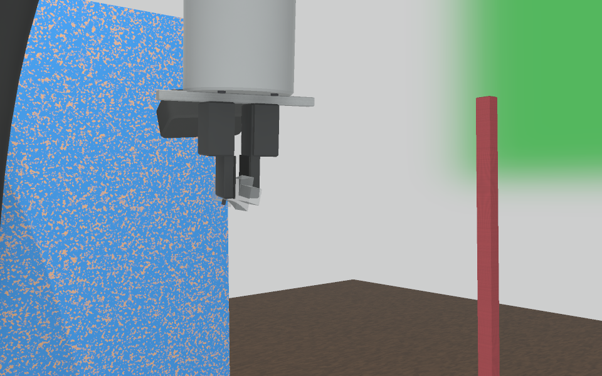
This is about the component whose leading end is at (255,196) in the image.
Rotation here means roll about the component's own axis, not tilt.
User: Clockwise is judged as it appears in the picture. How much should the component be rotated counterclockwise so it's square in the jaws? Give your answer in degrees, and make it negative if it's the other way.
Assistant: 10.5
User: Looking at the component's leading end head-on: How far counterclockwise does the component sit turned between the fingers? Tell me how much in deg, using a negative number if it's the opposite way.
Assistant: -10.5
